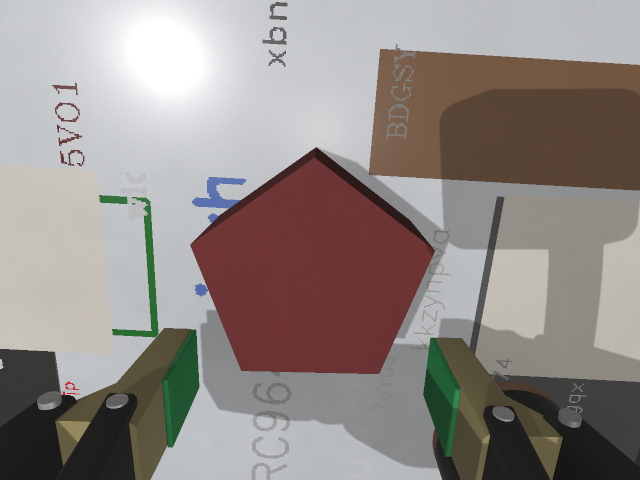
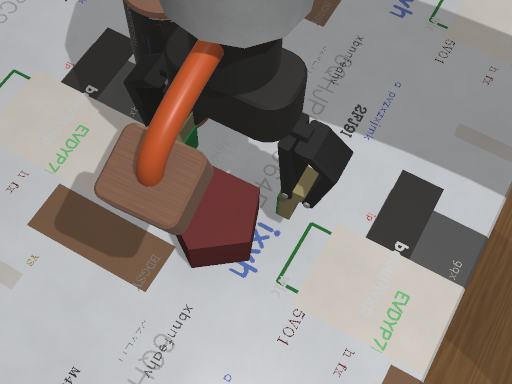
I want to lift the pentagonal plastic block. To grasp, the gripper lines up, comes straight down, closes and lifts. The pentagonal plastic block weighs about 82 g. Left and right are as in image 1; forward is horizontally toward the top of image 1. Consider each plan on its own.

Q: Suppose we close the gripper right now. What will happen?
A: It's held firmly, and lifts cleanly.

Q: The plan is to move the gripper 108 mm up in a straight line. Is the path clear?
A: Yes

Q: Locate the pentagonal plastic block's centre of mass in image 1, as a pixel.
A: (313, 263)

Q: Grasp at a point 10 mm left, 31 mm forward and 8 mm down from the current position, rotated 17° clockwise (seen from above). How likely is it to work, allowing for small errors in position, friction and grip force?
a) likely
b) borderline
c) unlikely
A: b

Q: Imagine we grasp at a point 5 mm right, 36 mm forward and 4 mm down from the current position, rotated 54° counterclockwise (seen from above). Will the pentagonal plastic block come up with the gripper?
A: No

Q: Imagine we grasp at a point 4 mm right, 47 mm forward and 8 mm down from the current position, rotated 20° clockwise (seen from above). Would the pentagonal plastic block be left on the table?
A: No.

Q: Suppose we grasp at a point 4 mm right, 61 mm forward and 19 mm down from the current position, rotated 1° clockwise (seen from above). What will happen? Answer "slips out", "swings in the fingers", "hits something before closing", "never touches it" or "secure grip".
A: slips out

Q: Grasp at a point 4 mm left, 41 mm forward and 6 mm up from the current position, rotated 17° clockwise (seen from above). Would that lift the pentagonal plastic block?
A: Yes

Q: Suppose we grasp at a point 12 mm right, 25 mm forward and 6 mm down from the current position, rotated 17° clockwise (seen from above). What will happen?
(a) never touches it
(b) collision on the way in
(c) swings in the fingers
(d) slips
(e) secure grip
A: b

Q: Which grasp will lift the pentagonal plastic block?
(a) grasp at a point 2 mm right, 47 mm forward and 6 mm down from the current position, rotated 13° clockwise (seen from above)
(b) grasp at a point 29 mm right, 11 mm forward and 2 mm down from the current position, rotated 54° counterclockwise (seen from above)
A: (a)

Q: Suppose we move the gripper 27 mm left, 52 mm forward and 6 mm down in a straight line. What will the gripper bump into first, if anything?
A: The pentagonal plastic block

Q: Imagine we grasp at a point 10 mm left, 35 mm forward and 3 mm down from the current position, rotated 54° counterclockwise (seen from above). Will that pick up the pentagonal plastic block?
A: Yes

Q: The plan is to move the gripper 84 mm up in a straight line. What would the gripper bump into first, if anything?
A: Nothing

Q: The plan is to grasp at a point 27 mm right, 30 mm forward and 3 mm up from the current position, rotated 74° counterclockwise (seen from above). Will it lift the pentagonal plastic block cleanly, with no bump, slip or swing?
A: Yes

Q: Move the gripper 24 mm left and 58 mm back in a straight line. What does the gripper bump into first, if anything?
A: The can
